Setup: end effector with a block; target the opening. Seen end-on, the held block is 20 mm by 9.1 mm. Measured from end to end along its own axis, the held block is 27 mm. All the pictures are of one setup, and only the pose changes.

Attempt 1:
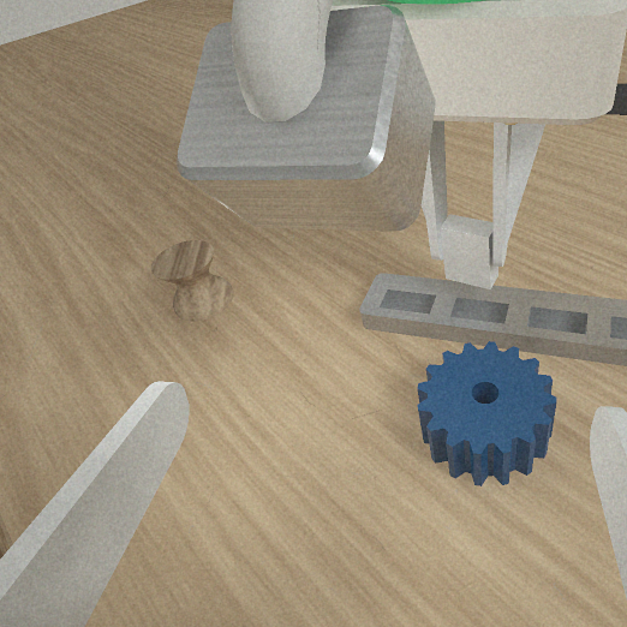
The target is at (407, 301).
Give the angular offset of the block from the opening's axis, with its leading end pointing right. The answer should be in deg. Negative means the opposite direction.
2
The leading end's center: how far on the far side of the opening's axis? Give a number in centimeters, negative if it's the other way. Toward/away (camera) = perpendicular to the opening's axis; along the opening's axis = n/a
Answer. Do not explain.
0.09
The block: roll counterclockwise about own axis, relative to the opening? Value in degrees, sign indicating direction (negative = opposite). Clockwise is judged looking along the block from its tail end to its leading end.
-11
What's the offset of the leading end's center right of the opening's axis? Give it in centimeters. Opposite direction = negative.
2.81
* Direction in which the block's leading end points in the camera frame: [0.14, 0.67, 0.73]

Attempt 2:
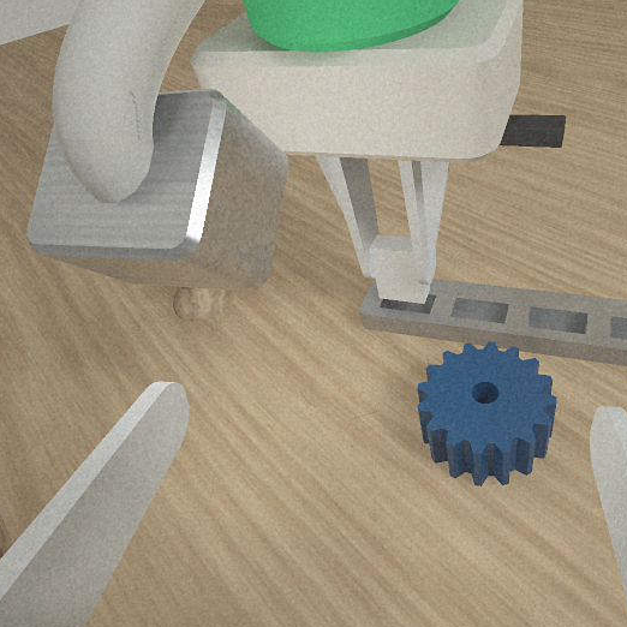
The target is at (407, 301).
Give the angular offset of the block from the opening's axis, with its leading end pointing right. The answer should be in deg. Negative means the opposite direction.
0
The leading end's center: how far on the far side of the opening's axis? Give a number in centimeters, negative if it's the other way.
0.04
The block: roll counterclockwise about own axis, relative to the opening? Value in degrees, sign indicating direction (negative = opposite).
0
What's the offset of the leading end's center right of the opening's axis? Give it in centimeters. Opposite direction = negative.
-0.08
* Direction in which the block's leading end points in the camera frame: [0.11, 0.70, 0.71]

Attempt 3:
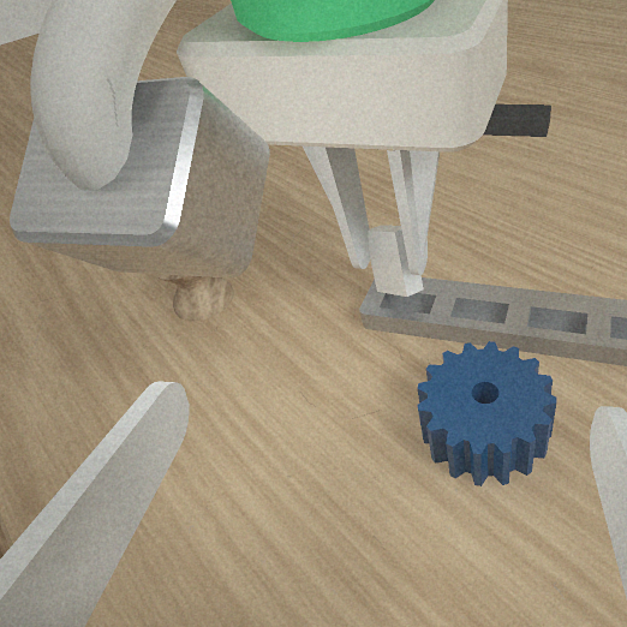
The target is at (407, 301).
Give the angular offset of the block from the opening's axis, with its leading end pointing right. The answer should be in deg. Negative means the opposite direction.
2
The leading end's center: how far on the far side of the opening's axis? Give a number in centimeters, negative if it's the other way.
-0.06
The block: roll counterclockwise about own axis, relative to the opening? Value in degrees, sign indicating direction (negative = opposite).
-28
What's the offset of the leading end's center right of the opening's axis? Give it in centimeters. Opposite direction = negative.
-0.27
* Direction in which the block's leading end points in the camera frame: [0.18, 0.92, 0.34]

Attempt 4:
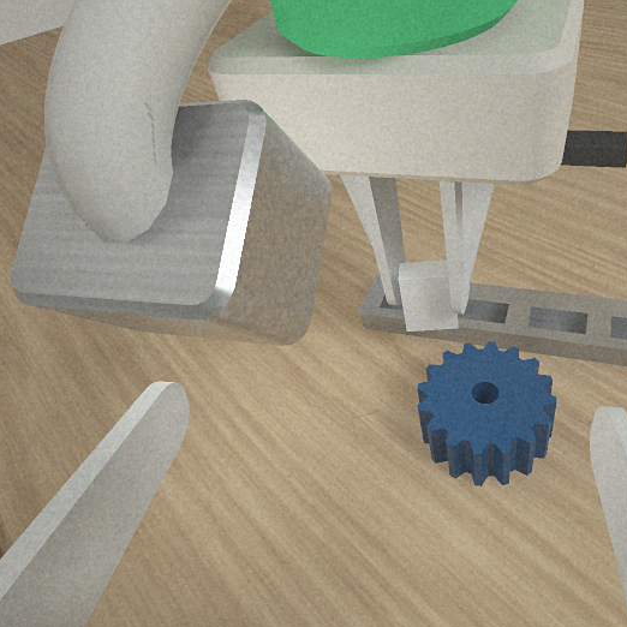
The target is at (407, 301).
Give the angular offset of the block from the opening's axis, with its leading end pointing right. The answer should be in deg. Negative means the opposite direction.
0
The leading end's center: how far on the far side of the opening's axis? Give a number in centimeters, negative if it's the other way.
-2.17
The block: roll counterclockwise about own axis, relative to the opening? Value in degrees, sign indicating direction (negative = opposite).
16
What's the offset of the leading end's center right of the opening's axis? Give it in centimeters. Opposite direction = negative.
0.89
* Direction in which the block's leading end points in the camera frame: [0.11, 0.70, 0.70]

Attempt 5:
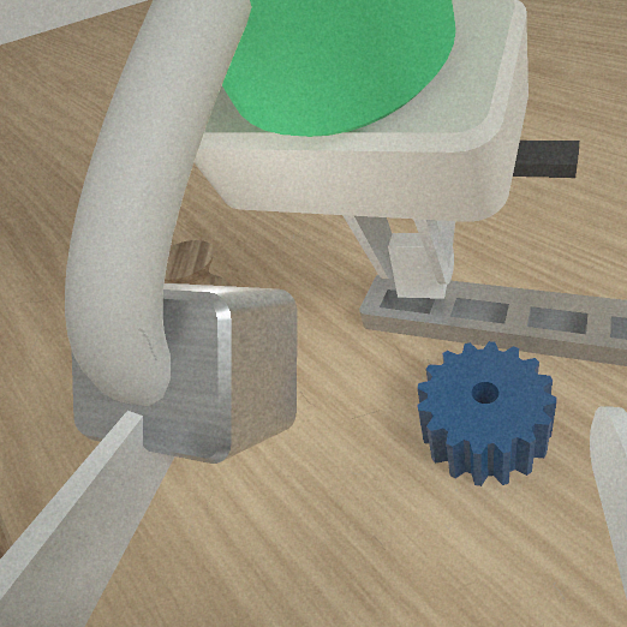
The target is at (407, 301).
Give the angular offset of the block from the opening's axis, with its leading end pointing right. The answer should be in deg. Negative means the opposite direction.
1
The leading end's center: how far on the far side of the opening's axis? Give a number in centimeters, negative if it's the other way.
0.05
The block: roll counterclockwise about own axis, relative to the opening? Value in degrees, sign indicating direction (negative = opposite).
7
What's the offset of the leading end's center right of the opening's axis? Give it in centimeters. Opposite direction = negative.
0.69
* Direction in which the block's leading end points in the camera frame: [0.13, 0.70, 0.70]

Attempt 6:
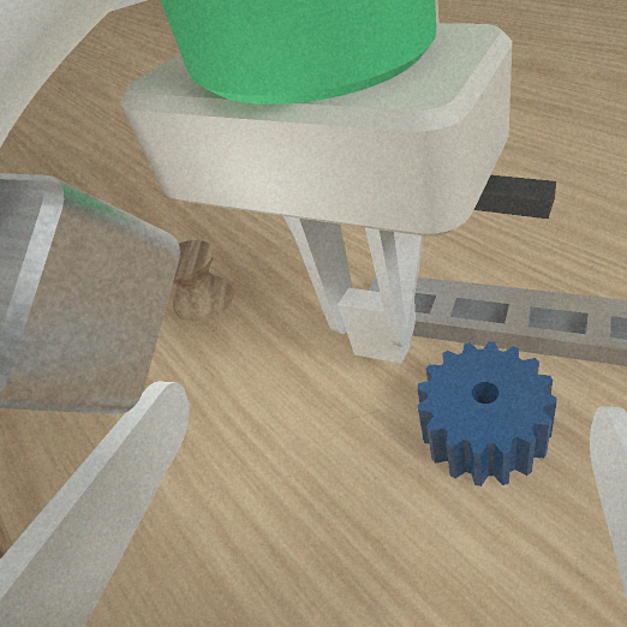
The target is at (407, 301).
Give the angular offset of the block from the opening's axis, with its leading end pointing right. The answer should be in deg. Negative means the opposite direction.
2
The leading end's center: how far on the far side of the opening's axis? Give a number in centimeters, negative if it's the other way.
-2.95
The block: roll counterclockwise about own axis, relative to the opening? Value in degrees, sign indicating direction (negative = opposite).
-4
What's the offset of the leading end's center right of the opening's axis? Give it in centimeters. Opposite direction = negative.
-1.40
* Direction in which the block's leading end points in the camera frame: [0.15, 0.71, 0.69]

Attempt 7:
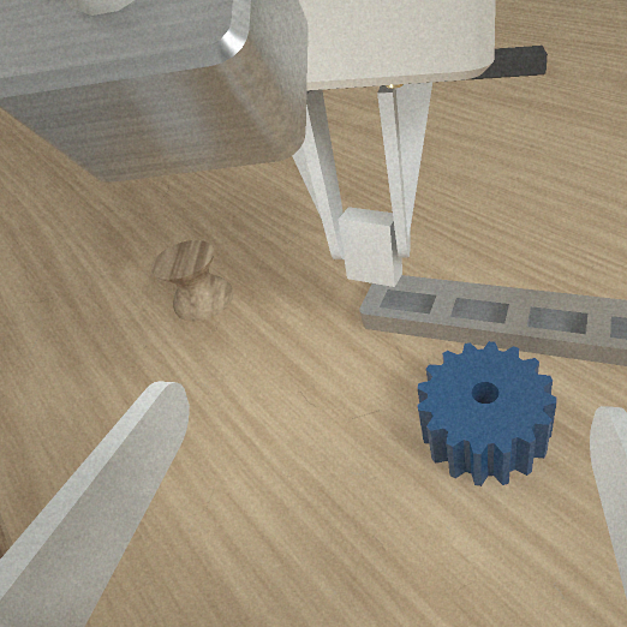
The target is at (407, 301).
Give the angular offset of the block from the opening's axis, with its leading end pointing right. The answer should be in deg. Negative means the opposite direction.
-4
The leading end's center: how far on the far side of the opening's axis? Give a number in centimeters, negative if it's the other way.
-0.56
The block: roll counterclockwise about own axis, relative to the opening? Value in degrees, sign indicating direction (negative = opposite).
-2
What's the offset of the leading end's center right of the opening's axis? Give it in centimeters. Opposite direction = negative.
-1.16
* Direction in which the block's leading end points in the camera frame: [0.04, 0.75, 0.66]

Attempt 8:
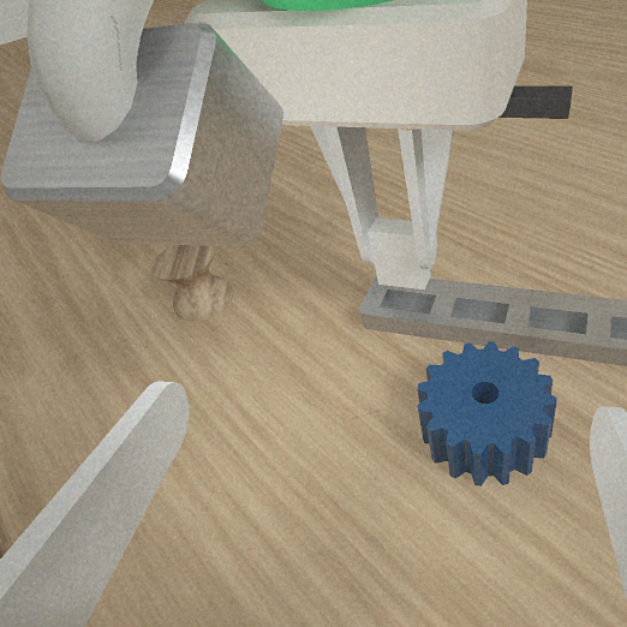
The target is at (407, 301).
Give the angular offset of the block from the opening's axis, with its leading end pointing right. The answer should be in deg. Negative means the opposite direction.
0
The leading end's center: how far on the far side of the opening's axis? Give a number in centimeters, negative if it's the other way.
0.00
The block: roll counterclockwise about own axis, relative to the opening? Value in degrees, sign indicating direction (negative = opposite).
0
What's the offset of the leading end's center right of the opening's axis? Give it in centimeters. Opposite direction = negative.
0.00
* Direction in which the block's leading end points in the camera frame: [0.11, 0.70, 0.70]
